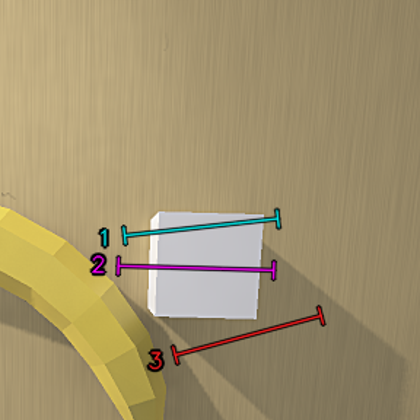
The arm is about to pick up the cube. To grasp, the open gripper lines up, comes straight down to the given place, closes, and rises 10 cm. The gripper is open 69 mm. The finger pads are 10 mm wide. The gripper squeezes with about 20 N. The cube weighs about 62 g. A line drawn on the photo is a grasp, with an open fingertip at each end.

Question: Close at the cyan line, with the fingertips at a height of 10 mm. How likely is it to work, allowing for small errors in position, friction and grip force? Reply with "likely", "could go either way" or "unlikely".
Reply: likely
